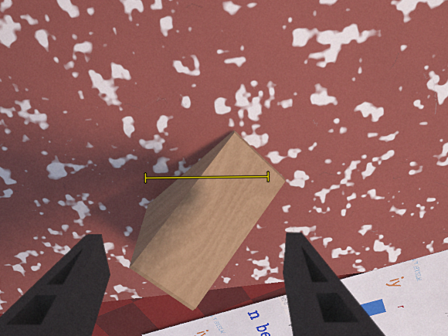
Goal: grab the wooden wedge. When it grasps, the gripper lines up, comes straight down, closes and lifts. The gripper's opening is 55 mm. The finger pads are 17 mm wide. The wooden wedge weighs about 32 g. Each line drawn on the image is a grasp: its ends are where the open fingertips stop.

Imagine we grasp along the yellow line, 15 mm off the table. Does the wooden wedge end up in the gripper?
No
